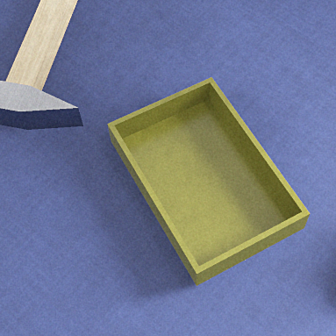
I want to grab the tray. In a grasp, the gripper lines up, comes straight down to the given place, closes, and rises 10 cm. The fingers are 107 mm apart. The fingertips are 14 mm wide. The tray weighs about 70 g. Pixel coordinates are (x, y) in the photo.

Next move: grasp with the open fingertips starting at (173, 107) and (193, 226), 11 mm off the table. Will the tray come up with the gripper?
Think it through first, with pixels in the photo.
Way in: a finger hits the tray at (181, 95).
Answer: No.
